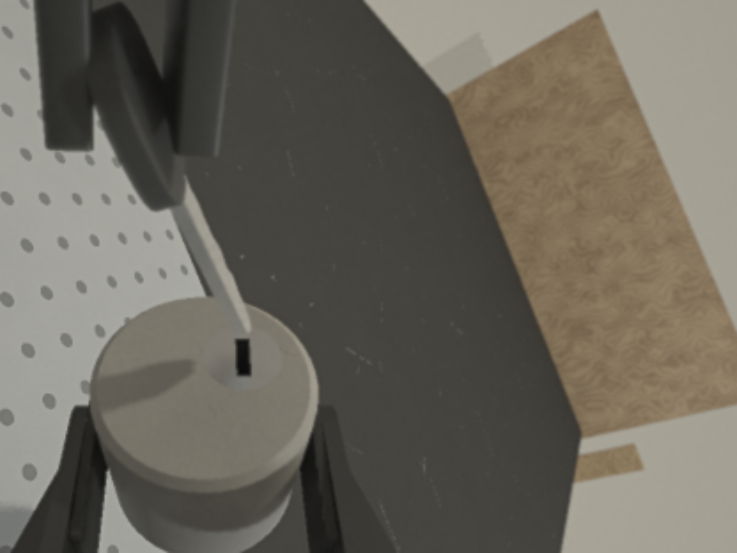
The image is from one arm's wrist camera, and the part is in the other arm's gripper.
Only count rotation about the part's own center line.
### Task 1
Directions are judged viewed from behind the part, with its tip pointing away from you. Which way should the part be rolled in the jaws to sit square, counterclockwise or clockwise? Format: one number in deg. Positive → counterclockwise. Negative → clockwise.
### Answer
+5

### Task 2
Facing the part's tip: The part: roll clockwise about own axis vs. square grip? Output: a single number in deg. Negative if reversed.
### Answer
-5

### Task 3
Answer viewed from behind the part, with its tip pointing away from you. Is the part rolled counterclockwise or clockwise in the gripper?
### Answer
clockwise
